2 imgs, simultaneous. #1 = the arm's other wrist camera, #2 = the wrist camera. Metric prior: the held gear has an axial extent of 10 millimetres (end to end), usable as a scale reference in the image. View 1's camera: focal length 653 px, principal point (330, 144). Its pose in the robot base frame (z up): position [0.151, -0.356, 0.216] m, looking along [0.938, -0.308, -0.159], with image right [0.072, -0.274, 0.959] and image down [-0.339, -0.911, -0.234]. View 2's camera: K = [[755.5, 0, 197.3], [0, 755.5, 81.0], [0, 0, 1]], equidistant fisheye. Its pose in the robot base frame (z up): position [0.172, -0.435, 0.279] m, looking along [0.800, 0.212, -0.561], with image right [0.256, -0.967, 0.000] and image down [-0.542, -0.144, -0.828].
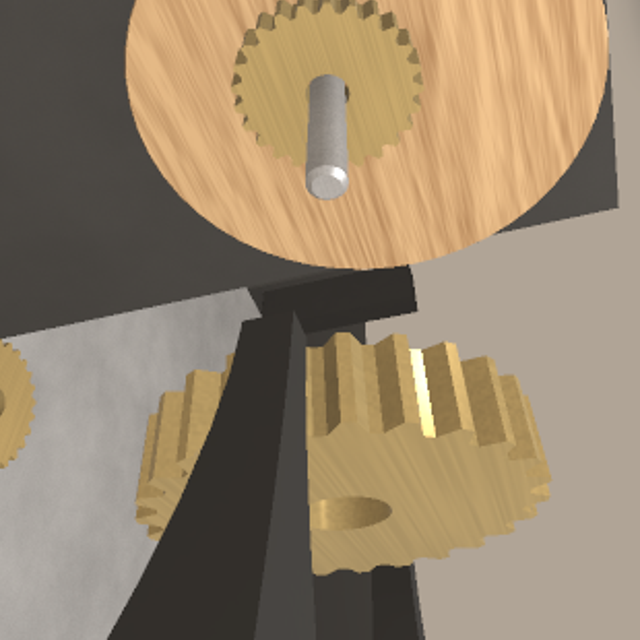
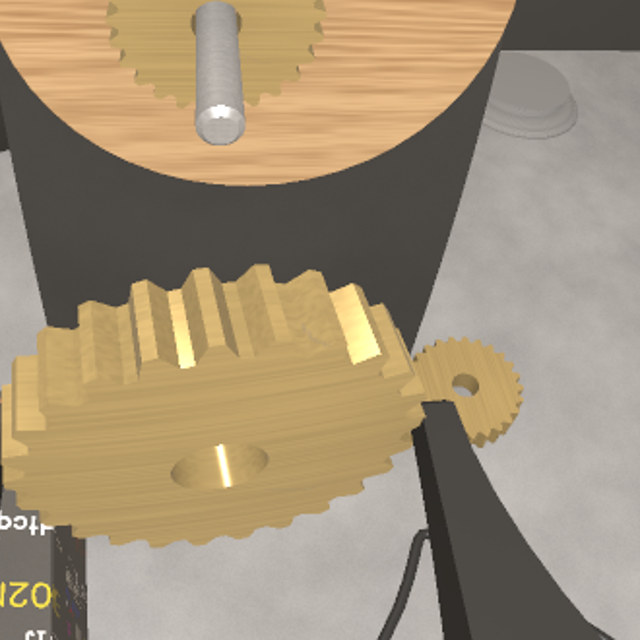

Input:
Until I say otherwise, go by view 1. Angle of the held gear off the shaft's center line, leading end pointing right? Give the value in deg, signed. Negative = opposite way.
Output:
-3

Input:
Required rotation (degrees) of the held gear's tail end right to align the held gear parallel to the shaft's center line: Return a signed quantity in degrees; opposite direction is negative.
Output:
-3

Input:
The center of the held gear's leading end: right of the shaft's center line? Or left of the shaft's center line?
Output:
Right

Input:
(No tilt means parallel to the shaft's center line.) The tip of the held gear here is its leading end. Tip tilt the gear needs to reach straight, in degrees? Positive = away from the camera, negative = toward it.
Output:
+8°

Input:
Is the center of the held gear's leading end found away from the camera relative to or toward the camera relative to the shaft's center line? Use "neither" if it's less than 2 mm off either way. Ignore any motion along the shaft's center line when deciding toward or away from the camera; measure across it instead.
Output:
Toward

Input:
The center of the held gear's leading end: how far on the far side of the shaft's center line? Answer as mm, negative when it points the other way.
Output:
-4
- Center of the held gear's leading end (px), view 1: (340, 434)
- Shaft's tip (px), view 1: (326, 187)
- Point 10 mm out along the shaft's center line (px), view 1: (326, 216)
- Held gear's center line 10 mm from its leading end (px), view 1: (344, 511)
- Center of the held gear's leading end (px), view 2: (206, 400)
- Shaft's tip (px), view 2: (220, 130)
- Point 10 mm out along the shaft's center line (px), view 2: (221, 164)
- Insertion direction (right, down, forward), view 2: [0.00, -0.56, 0.83]
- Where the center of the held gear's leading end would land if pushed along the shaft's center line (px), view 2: (203, 117)
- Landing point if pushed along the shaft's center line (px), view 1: (336, 172)
